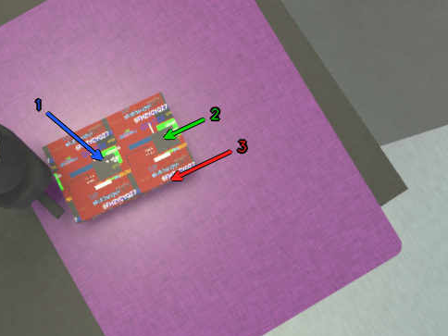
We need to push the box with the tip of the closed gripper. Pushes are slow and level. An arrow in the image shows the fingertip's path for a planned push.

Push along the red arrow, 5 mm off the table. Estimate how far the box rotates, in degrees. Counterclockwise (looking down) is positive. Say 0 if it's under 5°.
-10
